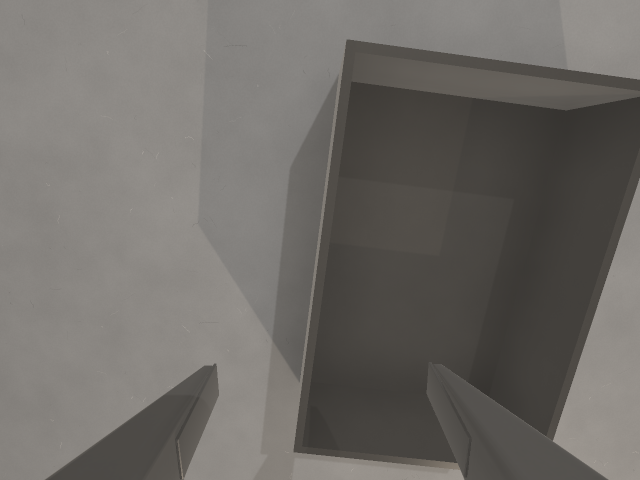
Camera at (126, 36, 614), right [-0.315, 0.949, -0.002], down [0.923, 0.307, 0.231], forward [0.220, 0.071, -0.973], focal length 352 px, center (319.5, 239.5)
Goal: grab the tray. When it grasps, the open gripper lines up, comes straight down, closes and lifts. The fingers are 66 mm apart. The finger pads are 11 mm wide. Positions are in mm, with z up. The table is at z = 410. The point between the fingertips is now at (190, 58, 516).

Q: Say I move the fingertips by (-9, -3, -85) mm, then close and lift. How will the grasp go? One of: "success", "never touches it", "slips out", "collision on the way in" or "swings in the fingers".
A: success
